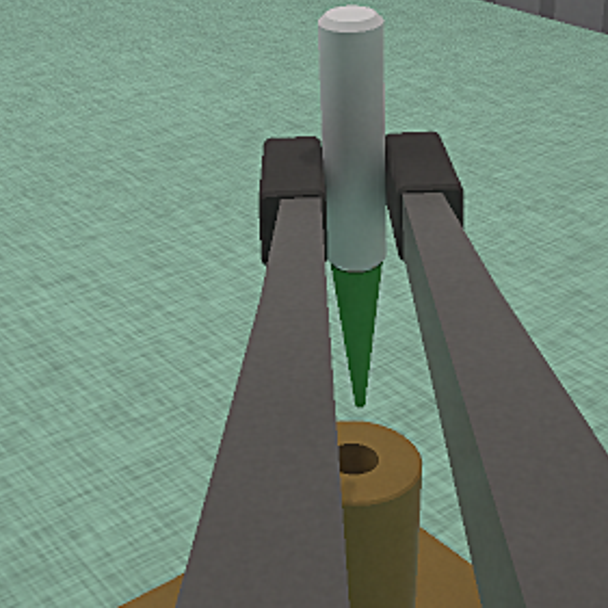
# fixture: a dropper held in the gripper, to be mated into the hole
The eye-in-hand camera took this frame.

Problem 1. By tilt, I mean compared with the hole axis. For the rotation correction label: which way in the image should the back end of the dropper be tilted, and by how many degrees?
Right, 2.6°
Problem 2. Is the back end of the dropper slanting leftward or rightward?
It slants leftward.
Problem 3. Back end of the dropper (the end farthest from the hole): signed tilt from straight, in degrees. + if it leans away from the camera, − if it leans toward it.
-4.4°
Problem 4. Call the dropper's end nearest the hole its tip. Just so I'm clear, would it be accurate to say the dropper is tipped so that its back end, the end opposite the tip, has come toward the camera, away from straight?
Yes
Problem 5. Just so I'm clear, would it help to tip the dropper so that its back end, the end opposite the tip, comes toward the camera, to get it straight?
No
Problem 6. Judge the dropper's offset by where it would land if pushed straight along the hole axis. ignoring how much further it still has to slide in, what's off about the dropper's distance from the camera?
it's too close
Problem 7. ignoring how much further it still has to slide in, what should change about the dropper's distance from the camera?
make it farther
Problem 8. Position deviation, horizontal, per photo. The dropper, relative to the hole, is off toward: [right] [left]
Right
